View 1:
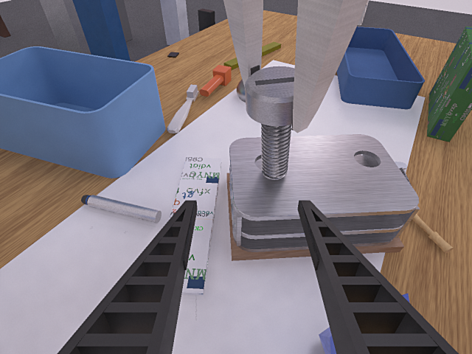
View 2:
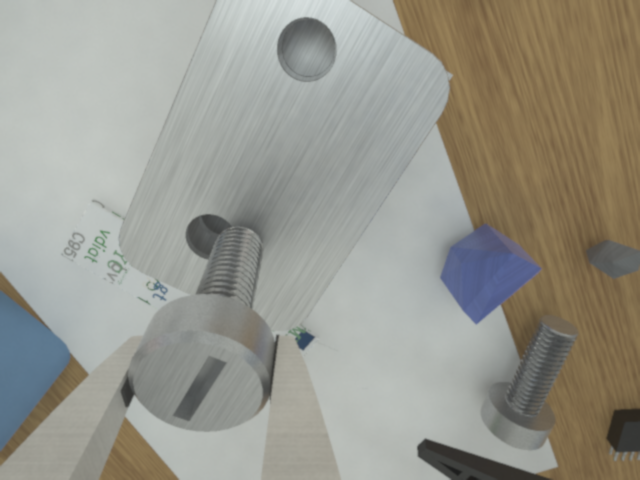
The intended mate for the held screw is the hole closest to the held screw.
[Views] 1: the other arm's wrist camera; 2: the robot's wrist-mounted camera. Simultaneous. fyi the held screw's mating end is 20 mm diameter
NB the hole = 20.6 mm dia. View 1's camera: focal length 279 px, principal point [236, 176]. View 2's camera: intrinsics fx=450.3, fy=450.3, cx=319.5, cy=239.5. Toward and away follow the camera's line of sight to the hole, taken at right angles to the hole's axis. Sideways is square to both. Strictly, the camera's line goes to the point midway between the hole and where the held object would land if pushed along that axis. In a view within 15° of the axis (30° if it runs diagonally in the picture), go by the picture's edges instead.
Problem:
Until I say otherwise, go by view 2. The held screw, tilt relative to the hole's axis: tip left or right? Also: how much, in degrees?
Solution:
2.9° left
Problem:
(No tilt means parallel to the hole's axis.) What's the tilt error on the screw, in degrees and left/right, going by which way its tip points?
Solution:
2.9° left
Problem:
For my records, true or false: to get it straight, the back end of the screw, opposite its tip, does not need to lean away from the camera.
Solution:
True
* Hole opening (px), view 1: [267, 162]
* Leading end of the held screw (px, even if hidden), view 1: [274, 171]
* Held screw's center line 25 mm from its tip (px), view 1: [275, 146]
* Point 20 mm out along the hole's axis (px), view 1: [270, 142]
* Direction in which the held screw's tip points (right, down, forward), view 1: [0.07, 0.67, 0.74]
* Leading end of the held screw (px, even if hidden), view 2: [239, 246]
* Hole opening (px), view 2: [210, 237]
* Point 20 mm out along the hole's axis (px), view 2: [198, 259]
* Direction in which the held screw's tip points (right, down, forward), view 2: [-0.01, -0.50, 0.86]
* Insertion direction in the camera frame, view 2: [0.00, -0.41, 0.91]
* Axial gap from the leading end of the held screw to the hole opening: 1.6 mm
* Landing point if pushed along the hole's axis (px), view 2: [240, 244]
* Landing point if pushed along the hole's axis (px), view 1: [274, 172]
